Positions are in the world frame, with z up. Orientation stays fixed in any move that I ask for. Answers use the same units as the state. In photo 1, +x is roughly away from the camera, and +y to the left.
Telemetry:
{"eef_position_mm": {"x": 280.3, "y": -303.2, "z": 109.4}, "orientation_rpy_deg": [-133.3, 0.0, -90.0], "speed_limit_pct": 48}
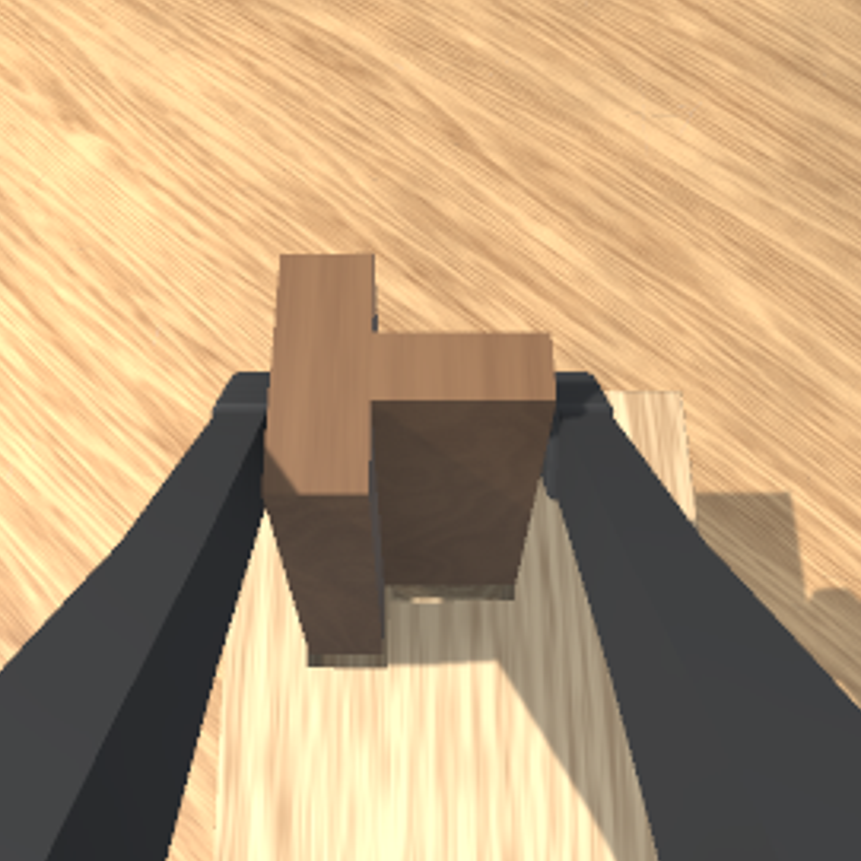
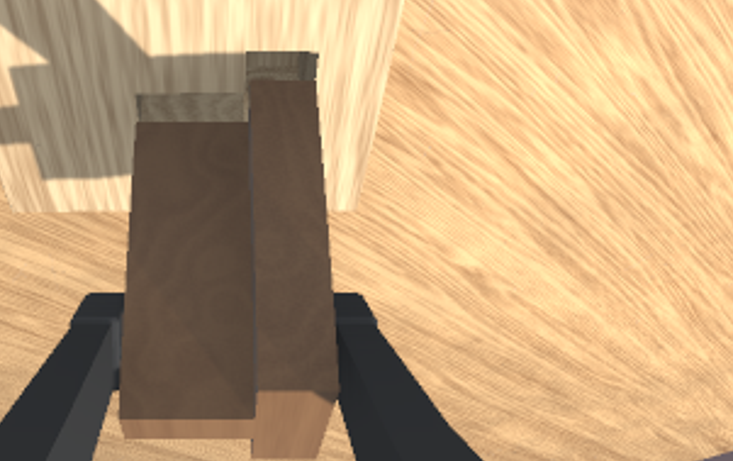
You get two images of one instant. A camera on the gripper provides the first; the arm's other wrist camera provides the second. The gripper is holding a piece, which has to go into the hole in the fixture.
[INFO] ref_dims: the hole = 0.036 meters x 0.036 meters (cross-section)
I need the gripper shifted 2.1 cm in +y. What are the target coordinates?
{"x": 280.3, "y": -282.2, "z": 109.4}
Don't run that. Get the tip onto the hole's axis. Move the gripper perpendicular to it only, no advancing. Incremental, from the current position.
{"x": 0.7, "y": 0.3, "z": 0.0}
